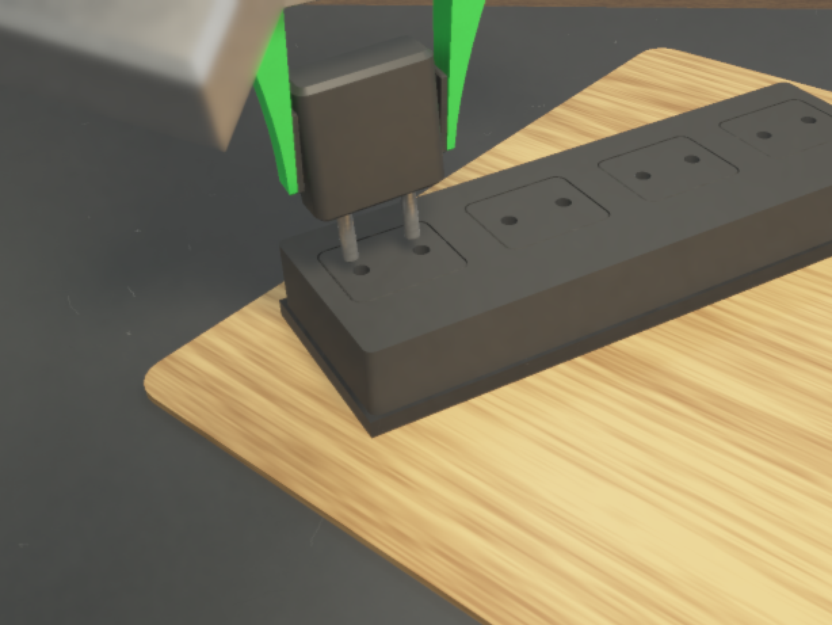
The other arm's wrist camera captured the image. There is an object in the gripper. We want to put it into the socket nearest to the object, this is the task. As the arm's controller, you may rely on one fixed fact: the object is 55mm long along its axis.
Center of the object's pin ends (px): (382, 247)
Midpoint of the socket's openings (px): (391, 259)
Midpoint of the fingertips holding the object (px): (368, 166)
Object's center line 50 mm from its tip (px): (358, 81)
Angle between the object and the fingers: 6 degrees
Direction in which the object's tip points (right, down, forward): [0.11, 0.78, 0.61]
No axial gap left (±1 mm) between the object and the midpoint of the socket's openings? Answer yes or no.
No
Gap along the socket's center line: 4.6 mm
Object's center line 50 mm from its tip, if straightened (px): (370, 80)
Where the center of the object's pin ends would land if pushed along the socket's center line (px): (383, 261)
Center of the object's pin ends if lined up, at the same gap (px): (390, 246)
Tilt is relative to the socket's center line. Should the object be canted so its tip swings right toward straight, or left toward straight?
Left
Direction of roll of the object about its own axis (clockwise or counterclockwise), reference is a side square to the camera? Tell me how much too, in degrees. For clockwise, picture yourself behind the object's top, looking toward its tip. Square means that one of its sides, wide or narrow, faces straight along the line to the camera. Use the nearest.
Counterclockwise, 21 degrees
